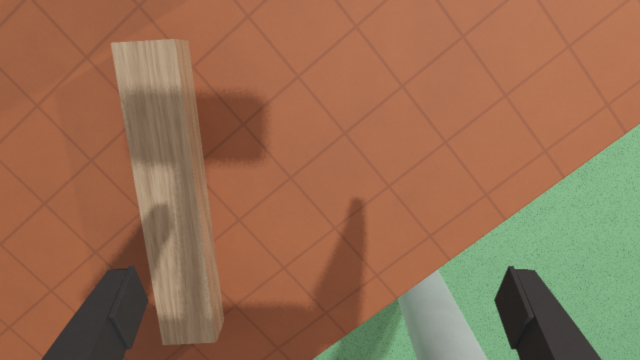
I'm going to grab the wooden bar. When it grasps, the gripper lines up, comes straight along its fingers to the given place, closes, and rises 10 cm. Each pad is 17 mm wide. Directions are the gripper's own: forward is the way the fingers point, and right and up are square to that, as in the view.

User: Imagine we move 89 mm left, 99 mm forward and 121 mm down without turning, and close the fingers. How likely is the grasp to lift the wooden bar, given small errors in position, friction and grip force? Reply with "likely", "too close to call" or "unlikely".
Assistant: likely
